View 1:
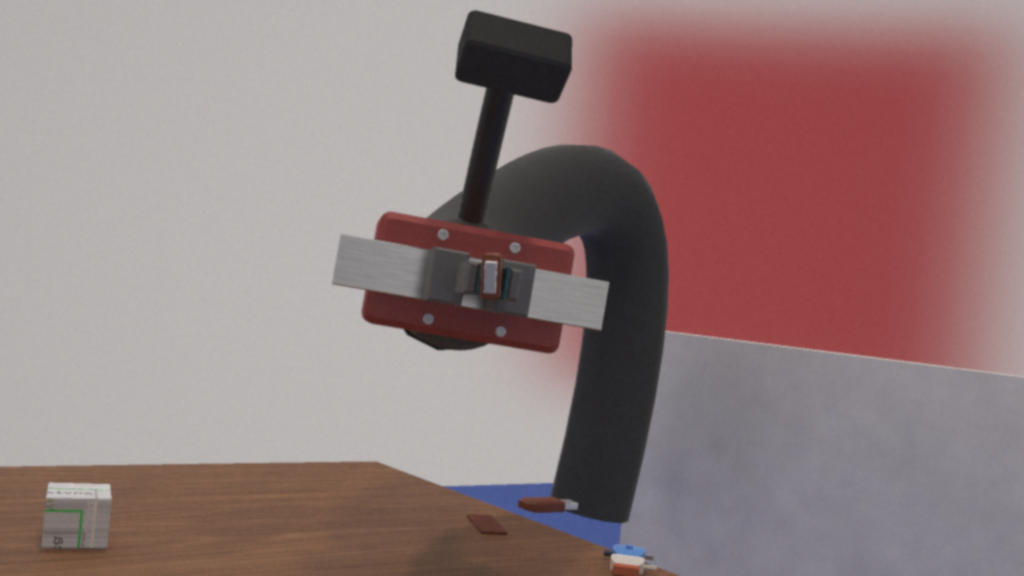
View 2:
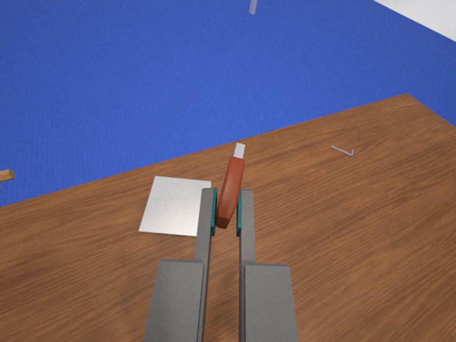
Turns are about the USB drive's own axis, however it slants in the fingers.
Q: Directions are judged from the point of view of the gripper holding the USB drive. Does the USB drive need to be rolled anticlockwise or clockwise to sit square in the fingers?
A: anticlockwise

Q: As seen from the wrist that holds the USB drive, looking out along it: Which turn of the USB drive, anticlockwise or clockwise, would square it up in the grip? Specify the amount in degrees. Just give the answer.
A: anticlockwise, 8°

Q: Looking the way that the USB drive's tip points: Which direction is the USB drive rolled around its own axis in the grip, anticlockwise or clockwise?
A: clockwise
